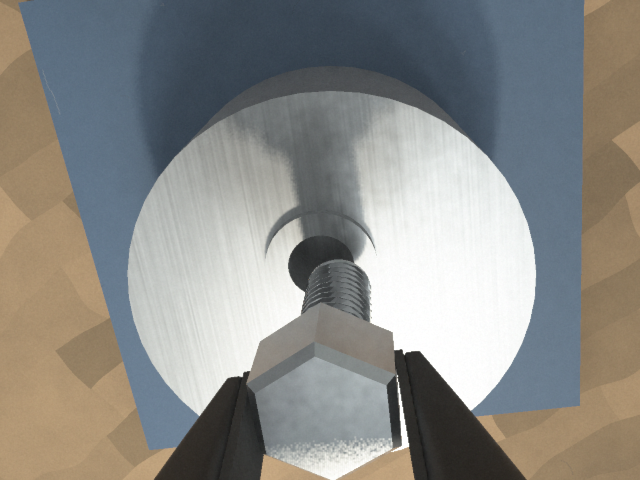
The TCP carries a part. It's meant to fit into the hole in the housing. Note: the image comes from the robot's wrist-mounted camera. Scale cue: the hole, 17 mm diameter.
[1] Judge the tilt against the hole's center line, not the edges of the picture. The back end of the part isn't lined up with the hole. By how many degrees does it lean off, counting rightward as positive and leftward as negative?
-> -3°
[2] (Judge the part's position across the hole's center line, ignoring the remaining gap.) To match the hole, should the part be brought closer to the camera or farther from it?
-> Closer
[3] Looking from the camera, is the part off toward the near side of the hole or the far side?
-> Far side
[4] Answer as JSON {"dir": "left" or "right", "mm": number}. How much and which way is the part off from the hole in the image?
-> {"dir": "right", "mm": 4}
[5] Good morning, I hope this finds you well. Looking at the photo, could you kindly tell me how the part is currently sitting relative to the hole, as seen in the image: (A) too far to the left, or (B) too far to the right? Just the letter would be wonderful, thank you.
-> B
